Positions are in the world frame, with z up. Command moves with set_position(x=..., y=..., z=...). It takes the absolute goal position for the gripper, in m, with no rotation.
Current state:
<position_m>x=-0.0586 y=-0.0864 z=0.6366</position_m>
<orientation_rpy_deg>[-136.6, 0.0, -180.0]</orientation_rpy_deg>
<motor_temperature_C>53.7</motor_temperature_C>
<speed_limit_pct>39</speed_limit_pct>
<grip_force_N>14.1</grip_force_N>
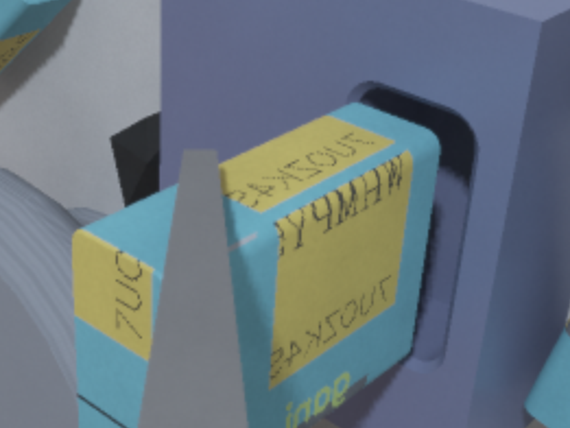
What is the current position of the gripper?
x=-0.0586 y=-0.0864 z=0.6366

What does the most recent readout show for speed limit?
39%

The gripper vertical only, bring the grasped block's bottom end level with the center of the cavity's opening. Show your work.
Now at x=-0.0586 y=-0.0864 z=0.6366
Move by x=0.0000 y=0.0000 z=-0.0019
x: -0.0586 + 0.0000 = -0.0586
y: -0.0864 + 0.0000 = -0.0864
z: 0.6366 - 0.0019 = 0.6347
=> set_position(x=-0.0586, y=-0.0864, z=0.6347)

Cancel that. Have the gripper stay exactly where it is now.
set_position(x=-0.0586, y=-0.0864, z=0.6366)
